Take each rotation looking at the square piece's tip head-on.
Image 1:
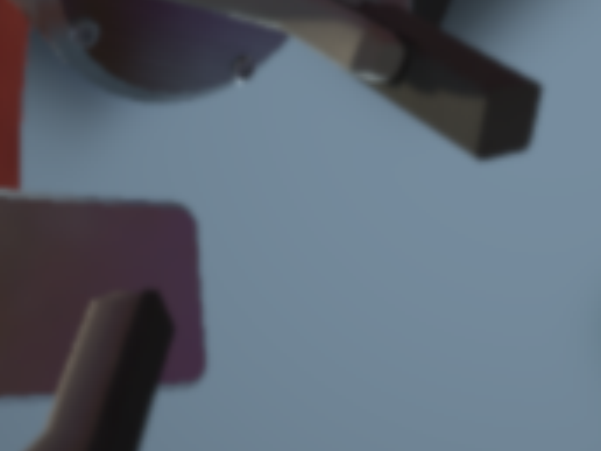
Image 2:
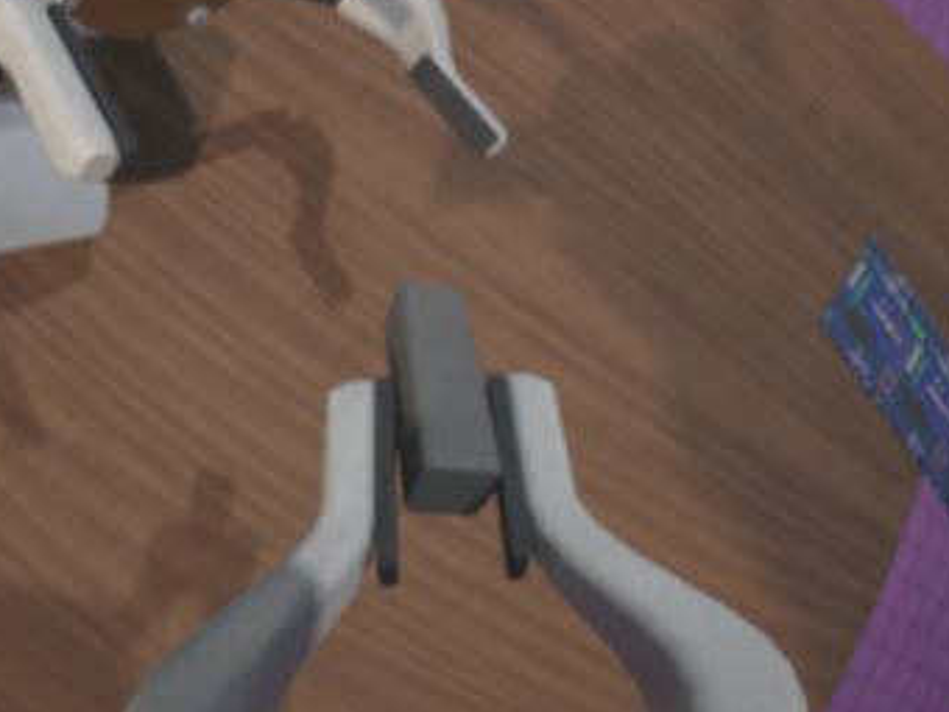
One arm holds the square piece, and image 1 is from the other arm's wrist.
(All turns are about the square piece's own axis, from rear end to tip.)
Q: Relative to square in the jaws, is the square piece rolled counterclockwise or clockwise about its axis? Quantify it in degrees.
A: 18.6° counterclockwise
